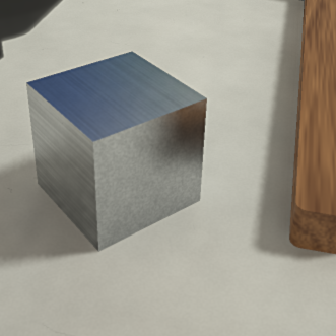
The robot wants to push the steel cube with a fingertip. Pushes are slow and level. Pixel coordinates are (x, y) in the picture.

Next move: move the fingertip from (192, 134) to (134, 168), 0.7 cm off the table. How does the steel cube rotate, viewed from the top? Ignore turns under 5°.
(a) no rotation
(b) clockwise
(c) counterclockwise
a
